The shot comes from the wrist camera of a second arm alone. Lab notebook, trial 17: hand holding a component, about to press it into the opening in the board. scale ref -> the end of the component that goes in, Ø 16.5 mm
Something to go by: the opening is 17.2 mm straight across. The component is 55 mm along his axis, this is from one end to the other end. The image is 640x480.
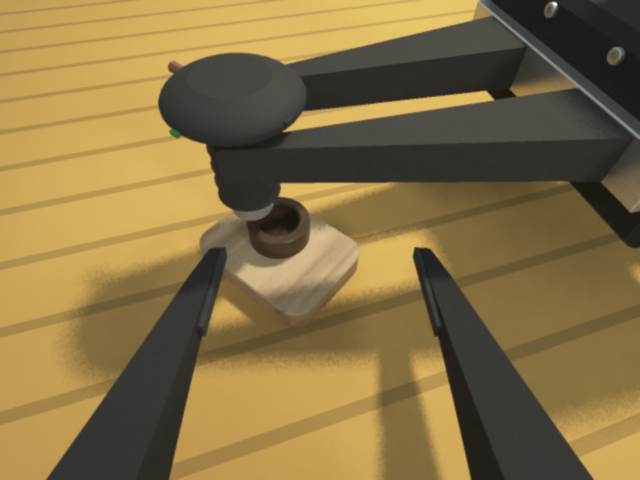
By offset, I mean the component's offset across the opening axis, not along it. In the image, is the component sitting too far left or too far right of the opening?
Left
